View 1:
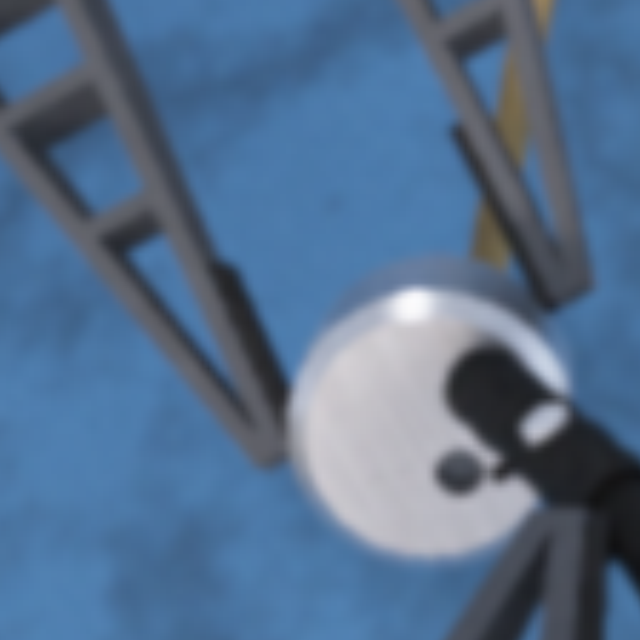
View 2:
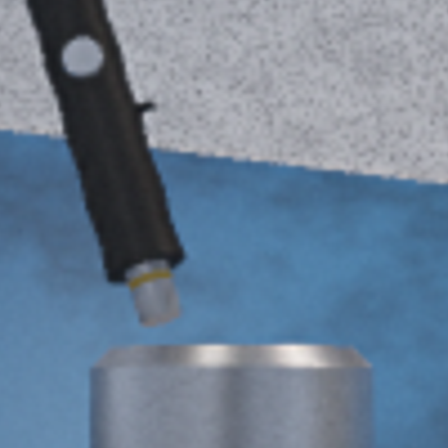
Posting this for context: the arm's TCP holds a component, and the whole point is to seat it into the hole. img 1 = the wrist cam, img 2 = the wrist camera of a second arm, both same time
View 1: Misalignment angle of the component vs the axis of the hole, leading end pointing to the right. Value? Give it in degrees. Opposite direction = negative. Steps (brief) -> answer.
Leading end at [466, 371]
30 mm back along its center line: [594, 483]
If it were straight, that would be at [453, 489]
The difference has a component of 139.6 px to the right
At about 13.58 px/mm, that's 139.6 / 13.58 = 10.3 mm
Its tail end leans asin(10.3 / 30) = 20° that way, so its leading end points to the left
Answer: -20
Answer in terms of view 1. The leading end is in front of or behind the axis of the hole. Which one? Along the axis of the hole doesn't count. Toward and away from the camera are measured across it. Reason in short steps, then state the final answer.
View 1: leading end at [466, 371], hole at [459, 472]
View 2: leading end at [162, 319], hole at [225, 349]
Let g be the gap along the axis, d the offset away from view 1's camera, and s the offset to the right in view 1
s ≈ -0.4 mm
In view 1 it looks -8.7 mm out along the axis: 0.33 g + 0.94 d = -8.7
In view 2 it looks 2.6 mm out along the axis: 1.0 g - 0.02 d - 0.02 s = 2.6
Solving: g = 2.4 mm, d = -10.1 mm
Answer: in front
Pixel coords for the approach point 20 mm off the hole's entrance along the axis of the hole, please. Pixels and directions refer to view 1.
[451, 556]
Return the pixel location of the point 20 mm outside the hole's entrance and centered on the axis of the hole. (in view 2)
[225, 138]
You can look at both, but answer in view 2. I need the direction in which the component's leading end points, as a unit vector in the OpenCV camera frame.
[0.29, 0.91, -0.30]
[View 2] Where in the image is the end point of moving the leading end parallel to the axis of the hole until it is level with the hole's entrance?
[161, 346]
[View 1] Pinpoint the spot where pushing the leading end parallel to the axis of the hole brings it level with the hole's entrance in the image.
[467, 364]
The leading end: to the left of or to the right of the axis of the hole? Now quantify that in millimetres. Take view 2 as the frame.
5.8 mm left
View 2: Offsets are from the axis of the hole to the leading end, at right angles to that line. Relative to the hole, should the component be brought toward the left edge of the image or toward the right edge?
It should be brought toward the right edge.
